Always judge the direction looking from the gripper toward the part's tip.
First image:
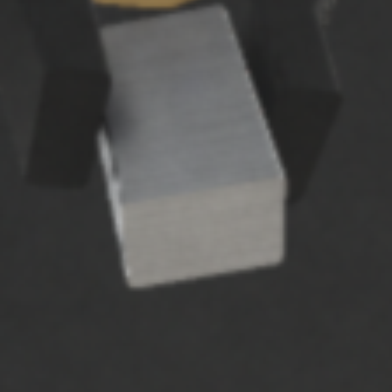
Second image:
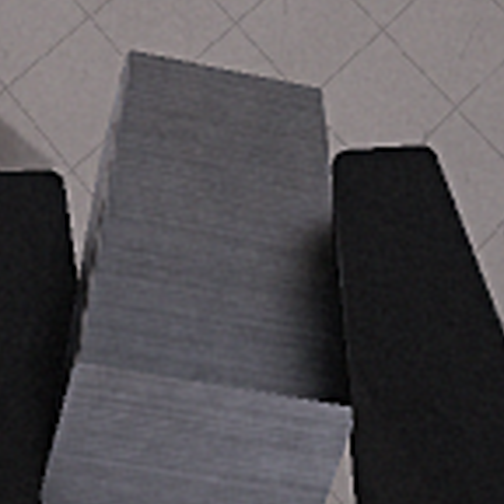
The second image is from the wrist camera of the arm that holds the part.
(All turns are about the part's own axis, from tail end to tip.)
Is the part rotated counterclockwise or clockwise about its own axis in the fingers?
clockwise
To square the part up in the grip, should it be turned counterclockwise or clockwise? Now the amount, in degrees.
18 deg counterclockwise
